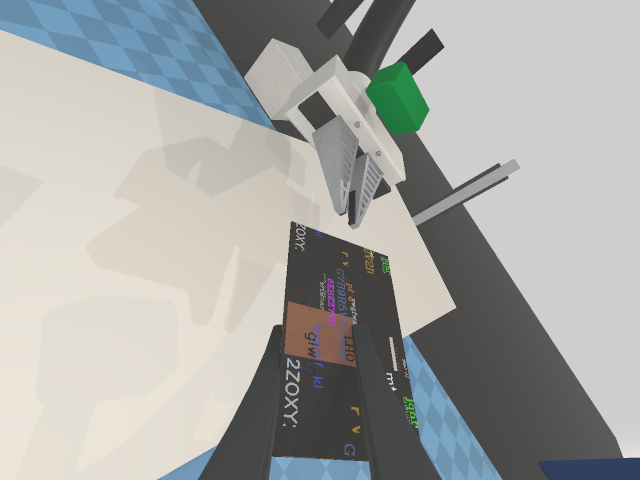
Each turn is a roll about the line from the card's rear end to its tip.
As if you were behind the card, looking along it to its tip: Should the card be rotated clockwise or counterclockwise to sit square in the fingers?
counterclockwise

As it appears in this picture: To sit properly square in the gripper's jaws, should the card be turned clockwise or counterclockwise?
counterclockwise

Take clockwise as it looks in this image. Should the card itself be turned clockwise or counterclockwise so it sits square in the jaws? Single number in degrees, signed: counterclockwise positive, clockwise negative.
29

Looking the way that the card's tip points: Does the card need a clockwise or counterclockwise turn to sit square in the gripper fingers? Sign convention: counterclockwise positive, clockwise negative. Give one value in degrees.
29
